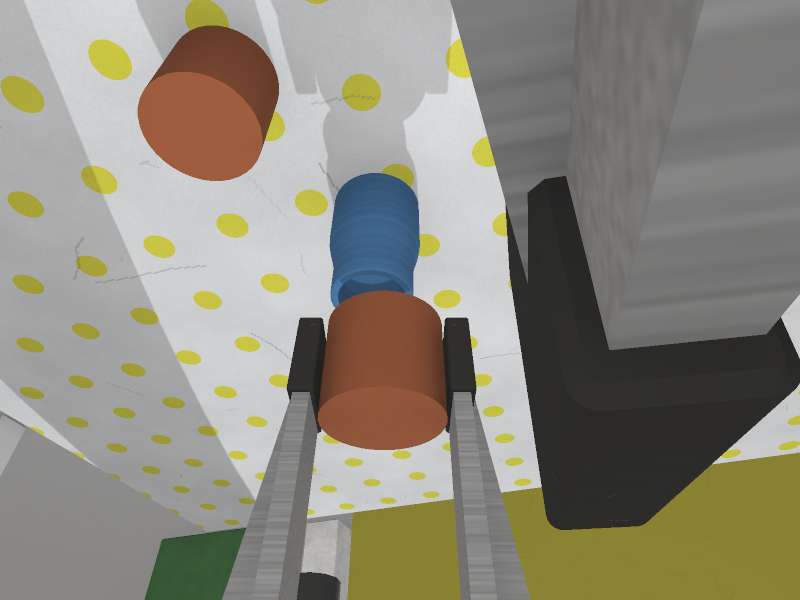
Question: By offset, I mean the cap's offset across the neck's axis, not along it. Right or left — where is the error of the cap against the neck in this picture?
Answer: Right
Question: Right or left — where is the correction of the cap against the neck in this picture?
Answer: Left
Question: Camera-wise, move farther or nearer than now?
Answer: Farther
